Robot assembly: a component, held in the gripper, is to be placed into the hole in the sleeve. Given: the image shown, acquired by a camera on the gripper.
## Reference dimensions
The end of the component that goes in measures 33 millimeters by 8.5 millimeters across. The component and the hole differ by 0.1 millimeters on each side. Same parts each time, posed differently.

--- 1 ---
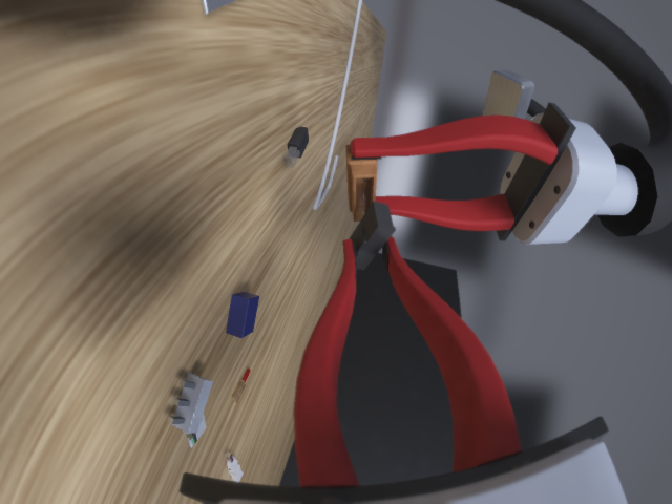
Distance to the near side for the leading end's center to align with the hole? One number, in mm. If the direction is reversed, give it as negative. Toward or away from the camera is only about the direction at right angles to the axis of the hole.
+8.3
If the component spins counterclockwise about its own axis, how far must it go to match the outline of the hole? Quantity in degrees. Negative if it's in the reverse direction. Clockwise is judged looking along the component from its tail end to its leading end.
+24.0
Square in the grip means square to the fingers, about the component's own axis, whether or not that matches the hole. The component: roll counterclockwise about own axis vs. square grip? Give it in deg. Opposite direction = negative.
-24.0
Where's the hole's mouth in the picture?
(364, 200)
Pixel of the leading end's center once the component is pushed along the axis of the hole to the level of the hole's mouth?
(364, 210)

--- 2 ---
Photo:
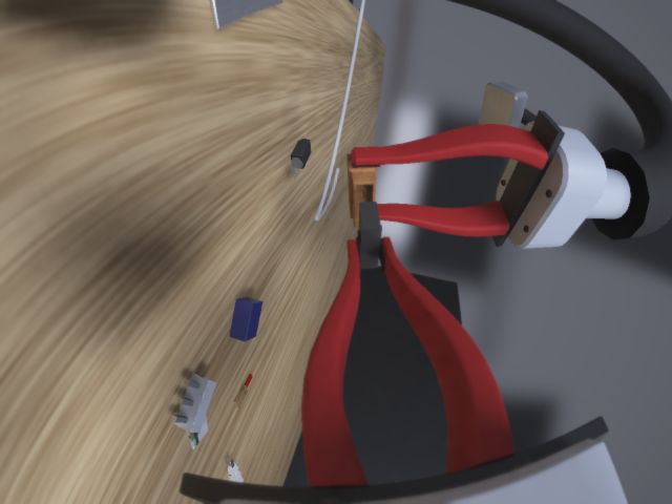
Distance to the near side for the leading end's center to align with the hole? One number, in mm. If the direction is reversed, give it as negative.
0.0
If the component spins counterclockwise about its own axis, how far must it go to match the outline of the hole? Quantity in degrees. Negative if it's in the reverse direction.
0.0
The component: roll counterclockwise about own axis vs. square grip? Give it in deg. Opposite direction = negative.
0.0
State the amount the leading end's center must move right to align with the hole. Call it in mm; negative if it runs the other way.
0.0
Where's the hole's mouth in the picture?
(364, 206)
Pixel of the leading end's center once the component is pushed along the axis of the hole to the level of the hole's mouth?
(364, 206)

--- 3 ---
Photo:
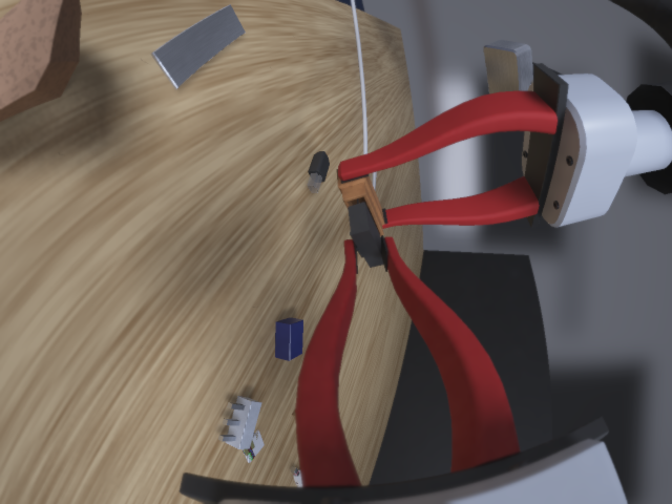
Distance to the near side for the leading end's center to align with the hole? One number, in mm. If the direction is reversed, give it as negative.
0.0
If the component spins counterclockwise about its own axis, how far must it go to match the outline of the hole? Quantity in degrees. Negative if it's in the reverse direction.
+0.1
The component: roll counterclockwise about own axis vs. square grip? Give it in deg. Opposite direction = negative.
+17.7
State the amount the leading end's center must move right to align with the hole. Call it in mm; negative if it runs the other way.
0.0
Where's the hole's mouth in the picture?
(365, 219)
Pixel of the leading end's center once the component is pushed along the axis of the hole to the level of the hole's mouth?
(365, 219)

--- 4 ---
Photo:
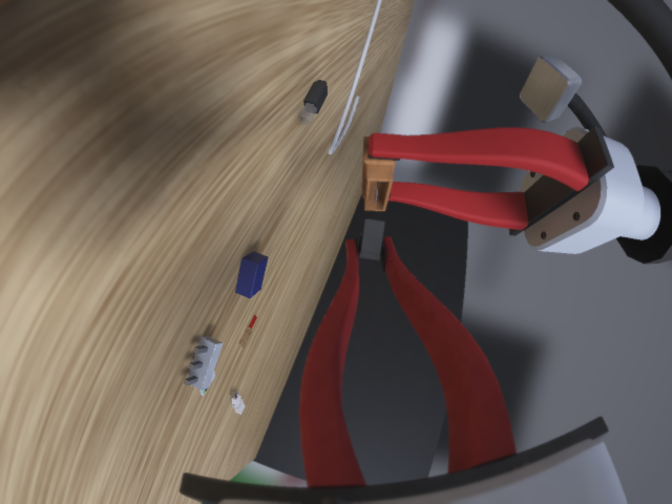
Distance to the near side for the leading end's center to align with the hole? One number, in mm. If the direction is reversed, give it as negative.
+1.5
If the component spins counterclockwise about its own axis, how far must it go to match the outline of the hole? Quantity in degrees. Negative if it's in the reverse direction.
0.0
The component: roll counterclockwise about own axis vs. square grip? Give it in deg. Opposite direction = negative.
+4.4
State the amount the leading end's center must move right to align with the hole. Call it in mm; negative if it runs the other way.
+1.6
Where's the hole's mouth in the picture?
(377, 197)
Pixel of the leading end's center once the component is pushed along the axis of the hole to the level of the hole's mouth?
(373, 198)

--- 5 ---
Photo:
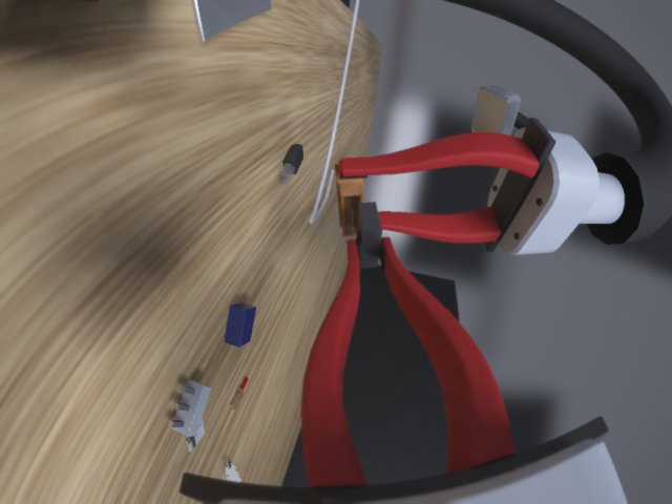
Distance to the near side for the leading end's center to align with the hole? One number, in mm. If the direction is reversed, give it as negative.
-4.5
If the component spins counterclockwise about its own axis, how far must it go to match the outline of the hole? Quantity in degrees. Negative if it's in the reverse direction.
0.0
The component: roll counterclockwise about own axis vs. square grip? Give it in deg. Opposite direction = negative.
0.0
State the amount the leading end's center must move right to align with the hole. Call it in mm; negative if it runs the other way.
-6.8
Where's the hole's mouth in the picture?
(352, 216)
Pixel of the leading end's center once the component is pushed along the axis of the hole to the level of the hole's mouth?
(364, 210)

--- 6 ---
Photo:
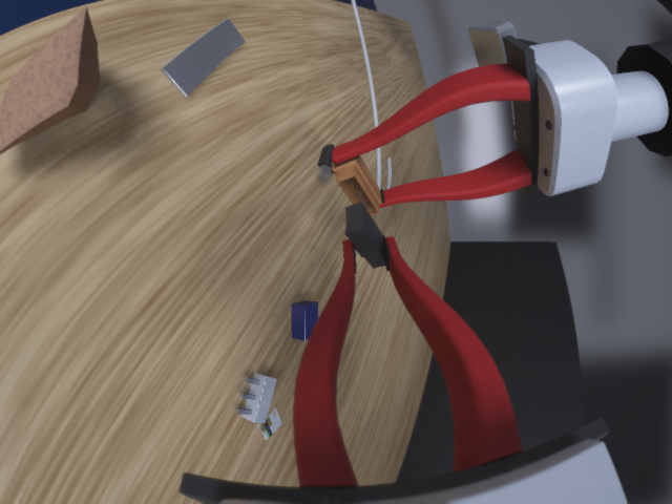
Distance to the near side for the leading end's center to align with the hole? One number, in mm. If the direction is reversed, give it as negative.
-1.8
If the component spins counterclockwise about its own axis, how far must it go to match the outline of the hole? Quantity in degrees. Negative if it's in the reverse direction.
+0.4
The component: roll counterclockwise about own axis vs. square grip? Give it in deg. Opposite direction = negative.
+24.2
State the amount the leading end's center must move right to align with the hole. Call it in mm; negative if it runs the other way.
-2.1
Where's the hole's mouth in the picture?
(360, 198)
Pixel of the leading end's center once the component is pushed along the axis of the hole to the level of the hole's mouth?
(363, 195)

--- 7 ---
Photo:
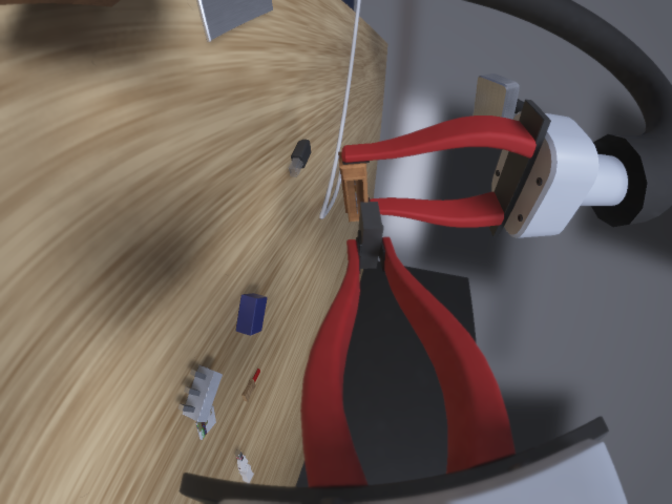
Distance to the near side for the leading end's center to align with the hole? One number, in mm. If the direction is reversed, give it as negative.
-3.0
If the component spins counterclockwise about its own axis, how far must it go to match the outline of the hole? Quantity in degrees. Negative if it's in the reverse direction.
+5.5
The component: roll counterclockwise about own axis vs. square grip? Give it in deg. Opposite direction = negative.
-2.4
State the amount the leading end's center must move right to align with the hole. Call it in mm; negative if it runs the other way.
-3.9
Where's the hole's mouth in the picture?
(356, 201)
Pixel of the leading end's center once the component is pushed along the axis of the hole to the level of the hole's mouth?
(362, 196)
